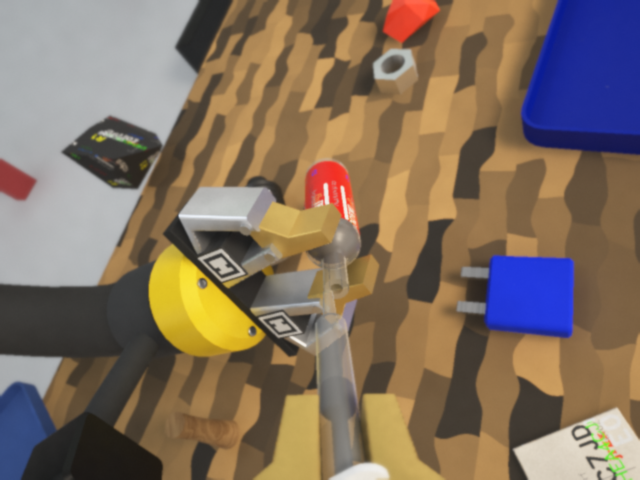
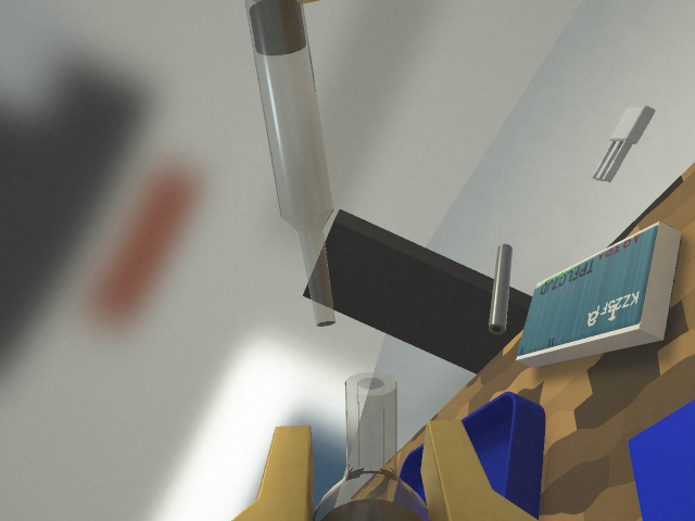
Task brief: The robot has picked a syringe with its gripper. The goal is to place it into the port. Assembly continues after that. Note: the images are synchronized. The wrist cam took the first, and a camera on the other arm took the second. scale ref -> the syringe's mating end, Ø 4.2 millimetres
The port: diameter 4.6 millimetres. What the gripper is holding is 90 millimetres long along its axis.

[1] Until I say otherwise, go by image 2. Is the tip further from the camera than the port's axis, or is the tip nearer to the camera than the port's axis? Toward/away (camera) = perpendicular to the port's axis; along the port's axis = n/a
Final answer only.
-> further
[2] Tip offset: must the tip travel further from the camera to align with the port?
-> no
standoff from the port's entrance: 11.0 mm
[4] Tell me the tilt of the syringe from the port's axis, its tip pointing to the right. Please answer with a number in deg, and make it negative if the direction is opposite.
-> 7.5
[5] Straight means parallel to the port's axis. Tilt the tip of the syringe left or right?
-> Left
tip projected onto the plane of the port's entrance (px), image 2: (327, 382)
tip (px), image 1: (327, 293)
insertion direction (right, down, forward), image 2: [0.02, 0.98, 0.21]
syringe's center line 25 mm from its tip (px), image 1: (331, 337)
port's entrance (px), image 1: (336, 288)
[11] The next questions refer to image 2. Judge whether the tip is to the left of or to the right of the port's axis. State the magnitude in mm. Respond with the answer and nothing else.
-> left, 7.7 mm
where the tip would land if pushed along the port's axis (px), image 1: (326, 273)
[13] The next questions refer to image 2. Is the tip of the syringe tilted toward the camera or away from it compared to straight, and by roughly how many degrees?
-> Toward the camera, 5.3°
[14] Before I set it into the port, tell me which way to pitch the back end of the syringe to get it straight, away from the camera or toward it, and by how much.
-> Toward the camera by 5.3°
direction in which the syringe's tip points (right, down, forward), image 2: [0.15, 0.98, 0.12]
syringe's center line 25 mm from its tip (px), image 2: (302, 179)
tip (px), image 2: (325, 323)
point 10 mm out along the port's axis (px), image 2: (370, 329)
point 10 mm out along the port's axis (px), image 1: (337, 307)
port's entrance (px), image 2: (370, 383)
